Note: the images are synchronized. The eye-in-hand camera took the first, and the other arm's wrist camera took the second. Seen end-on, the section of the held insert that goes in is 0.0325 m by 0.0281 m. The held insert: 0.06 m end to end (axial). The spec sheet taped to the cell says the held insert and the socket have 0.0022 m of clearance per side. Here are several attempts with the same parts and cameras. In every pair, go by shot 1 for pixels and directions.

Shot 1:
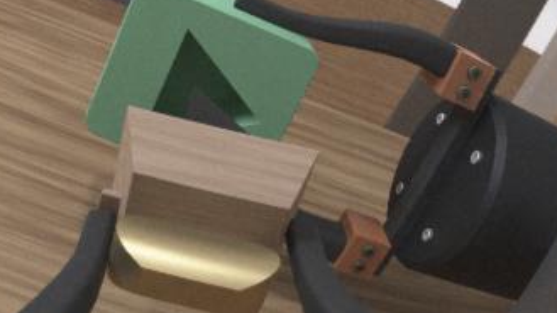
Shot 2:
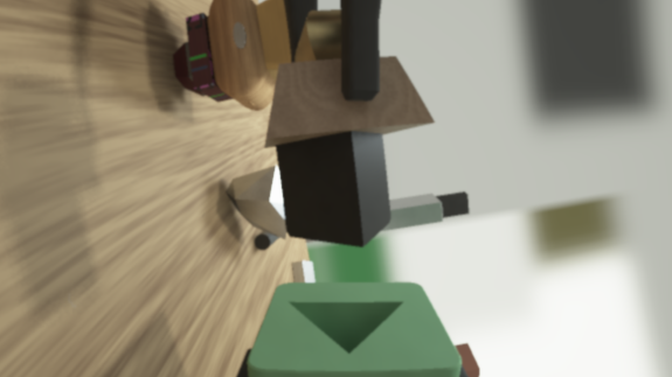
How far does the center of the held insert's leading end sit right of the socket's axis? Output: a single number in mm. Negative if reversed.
6
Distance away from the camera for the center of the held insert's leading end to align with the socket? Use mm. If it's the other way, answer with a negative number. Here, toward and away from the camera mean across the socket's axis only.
-3
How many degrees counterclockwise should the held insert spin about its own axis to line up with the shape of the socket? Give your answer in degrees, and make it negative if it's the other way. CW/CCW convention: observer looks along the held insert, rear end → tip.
-11
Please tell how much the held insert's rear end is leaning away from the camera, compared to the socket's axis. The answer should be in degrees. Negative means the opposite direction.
4
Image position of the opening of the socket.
x=196, y=97
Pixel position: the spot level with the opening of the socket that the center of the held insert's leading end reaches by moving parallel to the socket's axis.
x=214, y=106

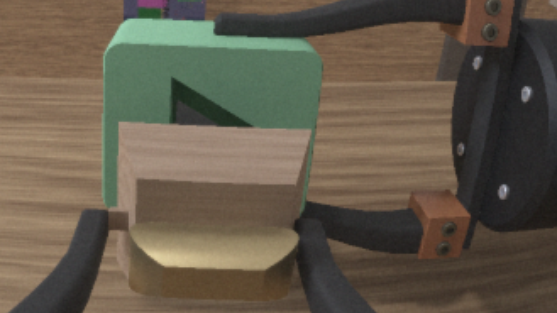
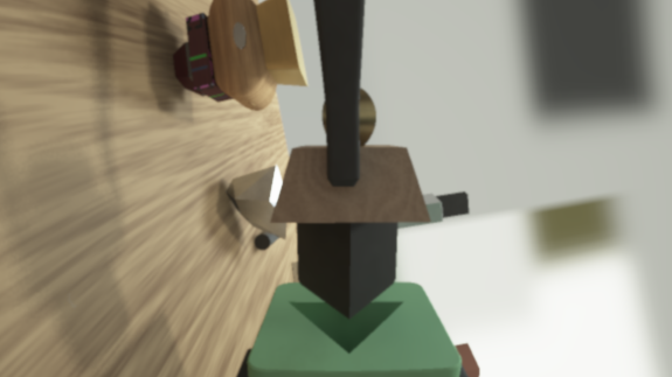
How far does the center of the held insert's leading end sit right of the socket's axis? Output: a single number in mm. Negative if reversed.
0
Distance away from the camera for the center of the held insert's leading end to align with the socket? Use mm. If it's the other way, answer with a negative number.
0
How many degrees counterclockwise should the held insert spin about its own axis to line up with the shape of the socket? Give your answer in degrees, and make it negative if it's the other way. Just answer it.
0
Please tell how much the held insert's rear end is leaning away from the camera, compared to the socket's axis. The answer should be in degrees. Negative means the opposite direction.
0
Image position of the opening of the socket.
x=207, y=142
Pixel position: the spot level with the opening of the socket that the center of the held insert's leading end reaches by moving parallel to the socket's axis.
x=207, y=142

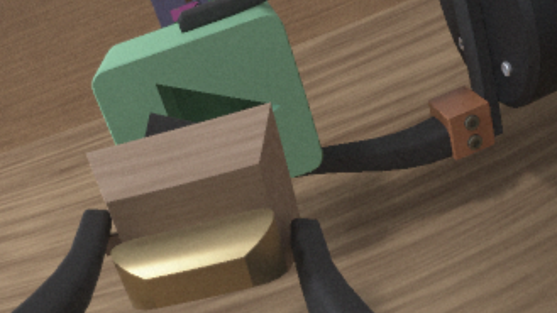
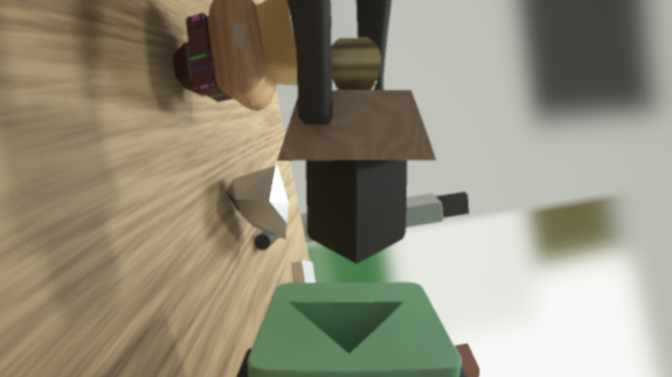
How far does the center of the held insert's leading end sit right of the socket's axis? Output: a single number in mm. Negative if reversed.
-4
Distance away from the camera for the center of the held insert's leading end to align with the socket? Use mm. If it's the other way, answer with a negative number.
2
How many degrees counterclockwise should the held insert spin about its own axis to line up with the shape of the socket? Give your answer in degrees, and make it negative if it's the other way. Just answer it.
3
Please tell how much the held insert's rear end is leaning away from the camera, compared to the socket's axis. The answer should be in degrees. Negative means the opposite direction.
0
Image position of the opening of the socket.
x=211, y=128
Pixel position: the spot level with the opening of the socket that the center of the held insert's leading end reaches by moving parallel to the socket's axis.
x=199, y=124

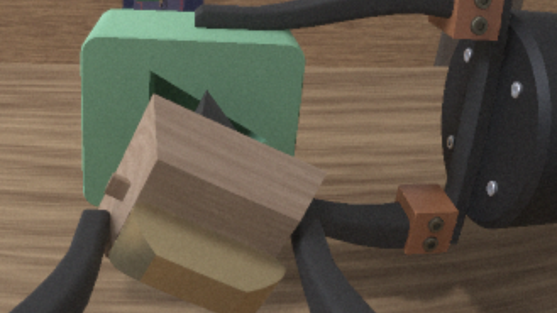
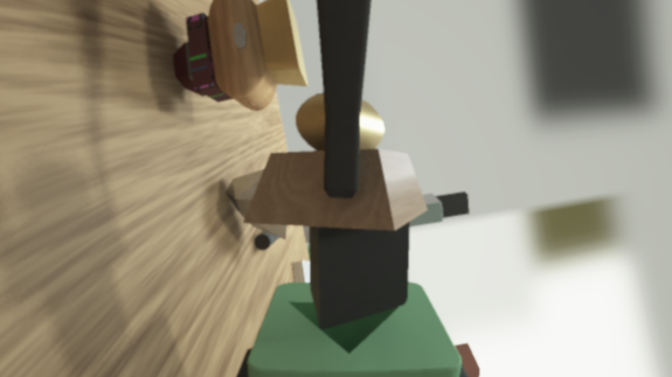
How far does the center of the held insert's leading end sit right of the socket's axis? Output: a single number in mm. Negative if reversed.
7
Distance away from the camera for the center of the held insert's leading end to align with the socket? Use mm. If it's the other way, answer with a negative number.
-1
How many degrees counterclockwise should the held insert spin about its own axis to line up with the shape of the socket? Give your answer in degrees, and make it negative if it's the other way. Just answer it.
22
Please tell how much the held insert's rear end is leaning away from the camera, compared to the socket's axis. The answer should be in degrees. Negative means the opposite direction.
0
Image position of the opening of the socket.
x=187, y=137
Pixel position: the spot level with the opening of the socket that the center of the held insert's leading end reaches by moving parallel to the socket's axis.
x=211, y=140

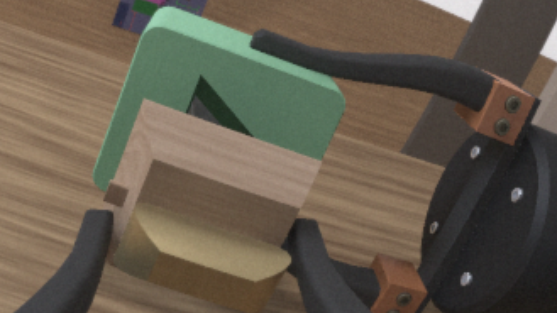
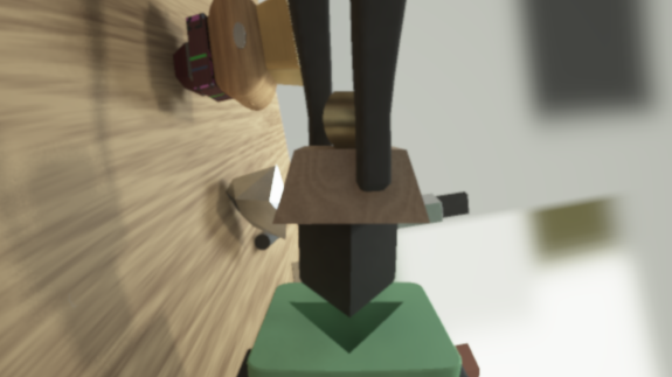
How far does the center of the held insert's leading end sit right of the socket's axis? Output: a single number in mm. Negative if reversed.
-2
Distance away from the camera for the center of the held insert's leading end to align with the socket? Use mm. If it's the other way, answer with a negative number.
1
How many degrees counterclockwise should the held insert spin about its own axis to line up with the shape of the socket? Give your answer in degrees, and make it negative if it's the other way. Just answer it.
0
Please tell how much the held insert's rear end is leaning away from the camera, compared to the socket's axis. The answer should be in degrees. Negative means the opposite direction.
0
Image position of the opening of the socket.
x=213, y=148
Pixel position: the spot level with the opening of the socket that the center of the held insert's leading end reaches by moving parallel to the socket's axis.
x=206, y=145
